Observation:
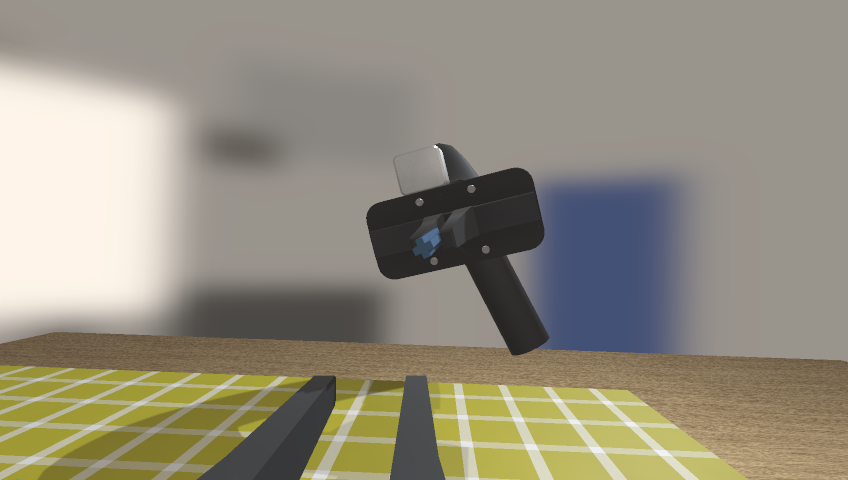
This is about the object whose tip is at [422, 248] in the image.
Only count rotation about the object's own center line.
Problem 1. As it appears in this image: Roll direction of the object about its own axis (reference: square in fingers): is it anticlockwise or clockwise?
anticlockwise

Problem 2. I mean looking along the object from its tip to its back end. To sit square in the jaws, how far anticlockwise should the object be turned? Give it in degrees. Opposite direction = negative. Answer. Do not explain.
-13

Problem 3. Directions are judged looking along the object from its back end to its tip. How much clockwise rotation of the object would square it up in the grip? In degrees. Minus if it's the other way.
-13
